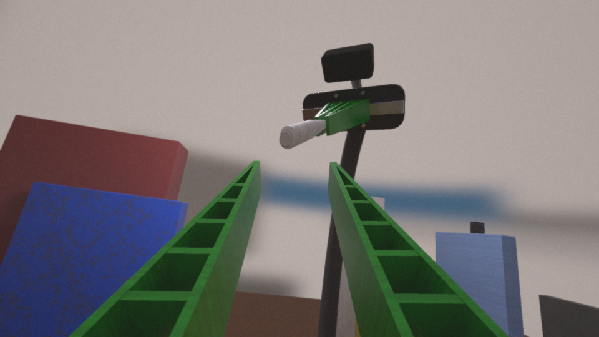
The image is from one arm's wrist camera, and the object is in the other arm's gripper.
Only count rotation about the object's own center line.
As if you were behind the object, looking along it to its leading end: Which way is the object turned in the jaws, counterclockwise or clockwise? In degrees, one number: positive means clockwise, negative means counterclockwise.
-18

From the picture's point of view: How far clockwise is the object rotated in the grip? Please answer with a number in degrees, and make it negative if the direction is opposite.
18

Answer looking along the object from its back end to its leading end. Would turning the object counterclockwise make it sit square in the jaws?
no

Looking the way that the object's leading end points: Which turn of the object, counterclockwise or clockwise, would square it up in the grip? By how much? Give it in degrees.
clockwise, 18°
